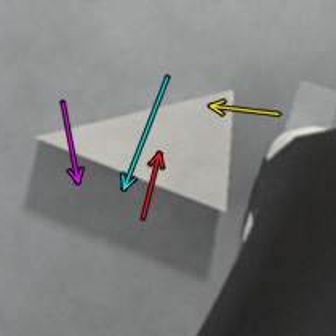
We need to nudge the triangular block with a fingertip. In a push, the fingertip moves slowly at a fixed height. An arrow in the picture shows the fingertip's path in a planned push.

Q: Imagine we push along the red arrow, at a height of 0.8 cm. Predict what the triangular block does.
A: It slides along with almost no turn.
